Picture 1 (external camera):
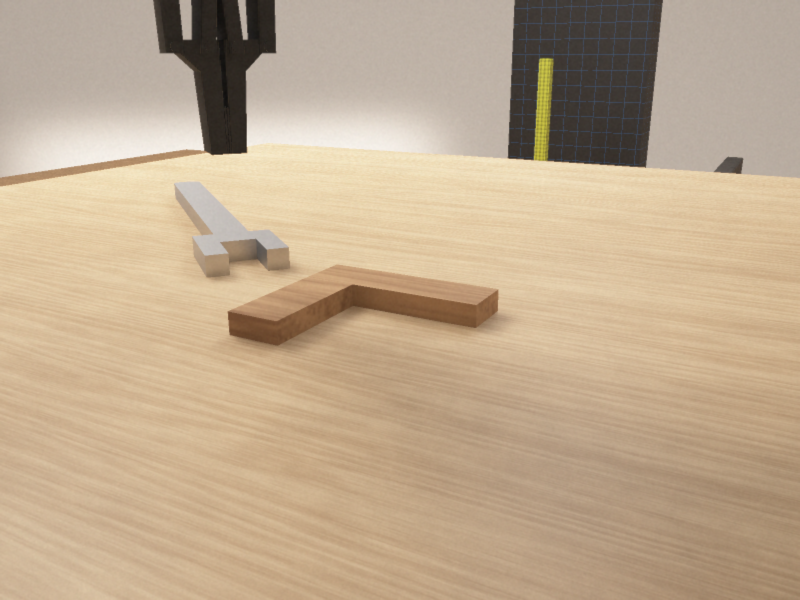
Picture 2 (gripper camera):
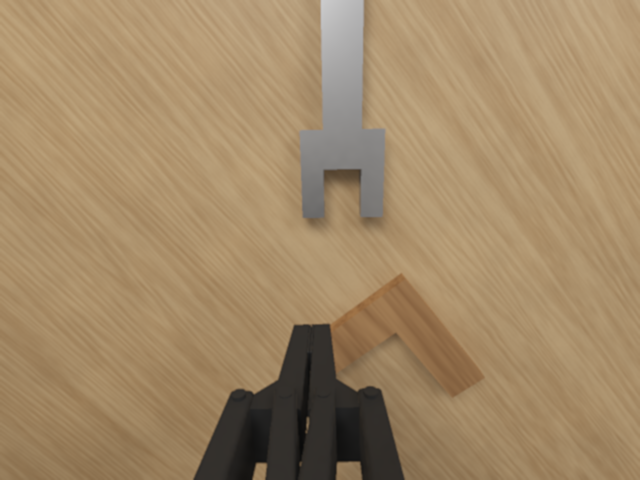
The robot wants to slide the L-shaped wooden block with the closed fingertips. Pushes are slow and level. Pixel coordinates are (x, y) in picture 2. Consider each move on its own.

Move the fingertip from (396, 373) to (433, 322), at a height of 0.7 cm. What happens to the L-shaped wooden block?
It slides, and turns counterclockwise by about 35° (seen from above).

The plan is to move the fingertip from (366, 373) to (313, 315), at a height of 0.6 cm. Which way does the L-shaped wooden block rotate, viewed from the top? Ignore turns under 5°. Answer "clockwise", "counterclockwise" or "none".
clockwise

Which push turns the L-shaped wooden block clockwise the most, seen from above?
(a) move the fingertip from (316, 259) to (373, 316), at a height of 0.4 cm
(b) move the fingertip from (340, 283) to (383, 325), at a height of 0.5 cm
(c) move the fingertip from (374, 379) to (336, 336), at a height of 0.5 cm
(c)

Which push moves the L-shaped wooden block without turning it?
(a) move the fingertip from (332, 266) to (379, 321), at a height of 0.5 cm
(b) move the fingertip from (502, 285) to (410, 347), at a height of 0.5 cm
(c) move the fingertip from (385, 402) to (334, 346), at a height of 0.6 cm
(a)

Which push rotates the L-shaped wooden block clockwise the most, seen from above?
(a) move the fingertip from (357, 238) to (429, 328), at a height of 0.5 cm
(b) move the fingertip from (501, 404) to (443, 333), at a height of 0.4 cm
(a)

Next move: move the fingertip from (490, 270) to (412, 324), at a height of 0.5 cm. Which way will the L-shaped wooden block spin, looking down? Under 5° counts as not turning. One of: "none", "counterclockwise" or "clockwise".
none

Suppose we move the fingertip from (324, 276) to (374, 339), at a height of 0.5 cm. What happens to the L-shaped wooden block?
It slides, and turns counterclockwise by about 20° (seen from above).

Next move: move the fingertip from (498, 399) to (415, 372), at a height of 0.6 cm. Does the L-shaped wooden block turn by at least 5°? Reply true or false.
true
